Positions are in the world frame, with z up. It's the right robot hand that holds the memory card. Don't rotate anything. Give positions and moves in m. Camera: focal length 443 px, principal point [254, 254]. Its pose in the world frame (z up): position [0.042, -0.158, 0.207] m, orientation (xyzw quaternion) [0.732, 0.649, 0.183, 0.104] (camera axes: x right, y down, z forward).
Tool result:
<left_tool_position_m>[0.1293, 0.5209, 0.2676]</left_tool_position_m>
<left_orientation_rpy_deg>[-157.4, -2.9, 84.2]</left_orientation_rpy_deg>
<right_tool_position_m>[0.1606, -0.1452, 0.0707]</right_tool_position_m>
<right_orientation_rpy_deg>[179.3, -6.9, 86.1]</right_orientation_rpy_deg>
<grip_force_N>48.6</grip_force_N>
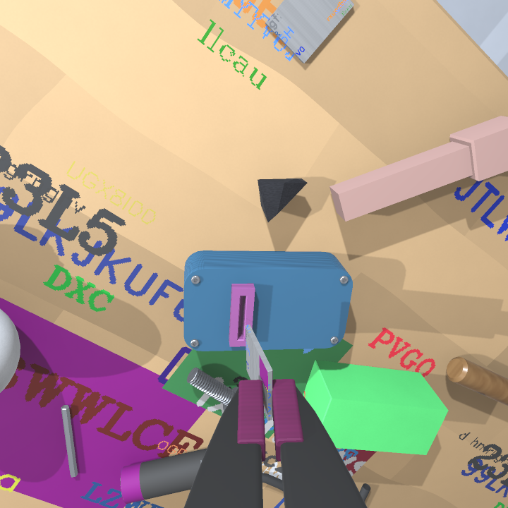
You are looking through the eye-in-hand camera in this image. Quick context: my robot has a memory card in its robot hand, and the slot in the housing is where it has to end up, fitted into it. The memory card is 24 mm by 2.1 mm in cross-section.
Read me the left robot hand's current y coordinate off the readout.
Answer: 0.5209
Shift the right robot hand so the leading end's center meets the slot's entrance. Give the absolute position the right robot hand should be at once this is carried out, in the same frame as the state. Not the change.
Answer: [0.1605, -0.1452, 0.0463]
